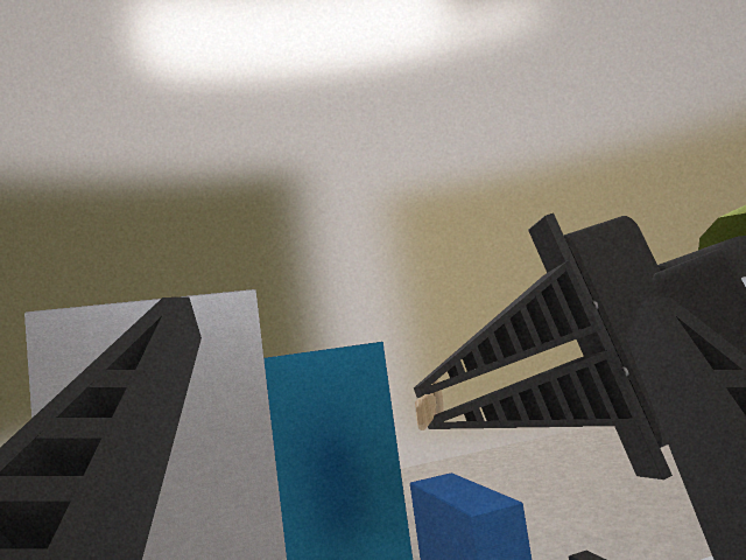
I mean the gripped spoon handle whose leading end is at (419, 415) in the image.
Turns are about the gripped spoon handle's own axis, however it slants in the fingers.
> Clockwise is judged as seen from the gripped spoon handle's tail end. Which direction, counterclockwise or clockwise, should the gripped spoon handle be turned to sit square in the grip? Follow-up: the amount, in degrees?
clockwise, 13°
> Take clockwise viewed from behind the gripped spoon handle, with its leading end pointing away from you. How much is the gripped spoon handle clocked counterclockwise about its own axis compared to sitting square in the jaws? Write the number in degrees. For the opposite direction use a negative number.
13
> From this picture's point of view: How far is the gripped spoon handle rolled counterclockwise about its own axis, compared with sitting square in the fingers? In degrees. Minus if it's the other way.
-13
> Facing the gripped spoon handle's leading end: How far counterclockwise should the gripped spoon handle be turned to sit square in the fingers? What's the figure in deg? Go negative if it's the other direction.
13
